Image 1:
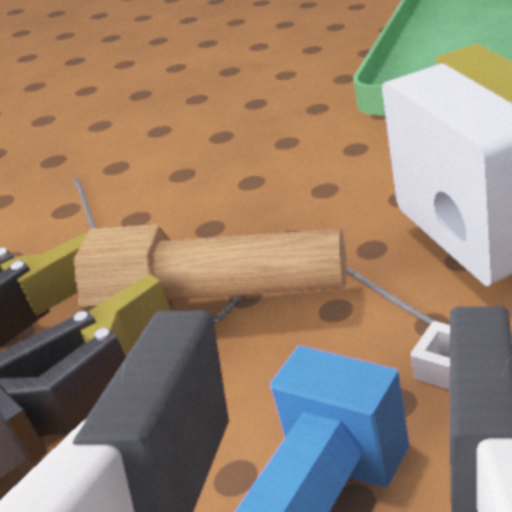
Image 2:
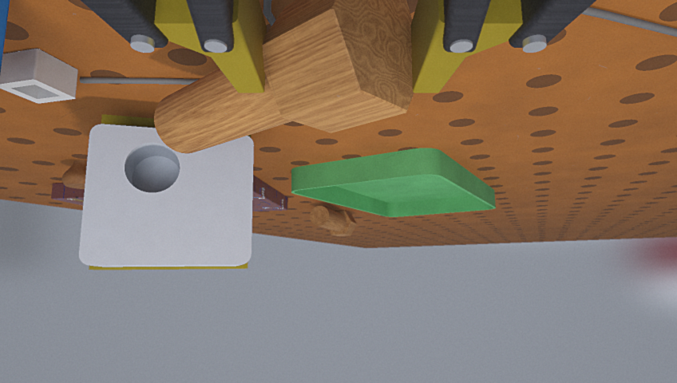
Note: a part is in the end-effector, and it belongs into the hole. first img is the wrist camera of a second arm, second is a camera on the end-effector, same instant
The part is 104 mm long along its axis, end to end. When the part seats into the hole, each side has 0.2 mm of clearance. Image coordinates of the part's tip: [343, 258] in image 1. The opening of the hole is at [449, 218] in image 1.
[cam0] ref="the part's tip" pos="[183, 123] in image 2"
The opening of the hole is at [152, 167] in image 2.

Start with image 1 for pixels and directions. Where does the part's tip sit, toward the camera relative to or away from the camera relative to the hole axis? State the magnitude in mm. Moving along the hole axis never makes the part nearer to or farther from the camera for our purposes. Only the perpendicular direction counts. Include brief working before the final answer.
Image 1: tip at [343, 258], hole at [449, 218]
Image 2: tip at [183, 123], hole at [152, 167]
Let g be the gap along the axis, d the offset away from image 1's camera, and s the offset downward in image 1
s ≈ -2.5 mm
In image 1 it looks 48.0 mm out along the axis: 0.91 g + 0.41 d = 48.0
In image 2 it looks 17.7 mm across the axis (right is positive): 0.97 d - 0.25 s = 17.7
Solving: g = 44.8 mm, d = 17.6 mm
=> Away, 17.6 mm
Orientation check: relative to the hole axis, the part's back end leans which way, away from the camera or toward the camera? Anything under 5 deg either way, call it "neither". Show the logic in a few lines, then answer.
If it were straight, the part would be seen about 74° from end-on
It's seen about 97° from end-on
Its back end leans 97 - 74 = 23° away from the camera, so its tip points toward the camera
=> Away
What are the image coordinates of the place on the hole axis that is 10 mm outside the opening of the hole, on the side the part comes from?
[429, 227]
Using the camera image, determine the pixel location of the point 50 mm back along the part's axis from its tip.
[224, 266]
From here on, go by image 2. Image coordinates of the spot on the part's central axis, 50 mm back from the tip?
[257, 93]
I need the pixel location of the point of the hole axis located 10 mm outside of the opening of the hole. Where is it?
[150, 162]
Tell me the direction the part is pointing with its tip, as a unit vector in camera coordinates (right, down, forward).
[-0.73, 0.11, 0.68]
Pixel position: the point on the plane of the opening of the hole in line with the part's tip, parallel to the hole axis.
[186, 151]
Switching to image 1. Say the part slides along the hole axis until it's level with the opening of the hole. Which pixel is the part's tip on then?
[432, 220]
